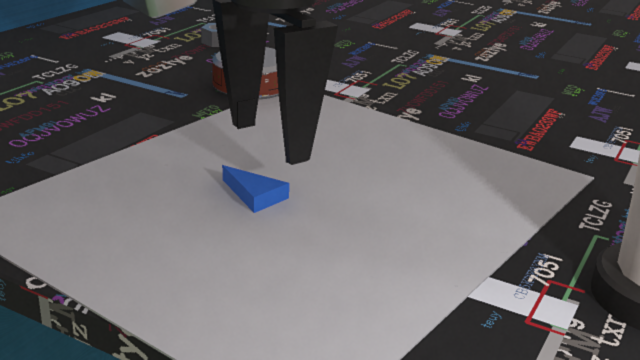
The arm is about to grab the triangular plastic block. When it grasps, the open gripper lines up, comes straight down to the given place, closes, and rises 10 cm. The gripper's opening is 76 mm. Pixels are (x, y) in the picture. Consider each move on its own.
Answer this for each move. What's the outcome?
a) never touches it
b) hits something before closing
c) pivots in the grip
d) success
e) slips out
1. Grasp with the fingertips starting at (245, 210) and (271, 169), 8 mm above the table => d
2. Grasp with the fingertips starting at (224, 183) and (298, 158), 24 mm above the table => a
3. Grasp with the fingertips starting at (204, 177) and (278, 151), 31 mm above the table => a
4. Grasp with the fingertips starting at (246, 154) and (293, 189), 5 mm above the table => b
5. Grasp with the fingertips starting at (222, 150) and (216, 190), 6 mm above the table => e
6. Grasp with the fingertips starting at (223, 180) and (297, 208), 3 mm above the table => b
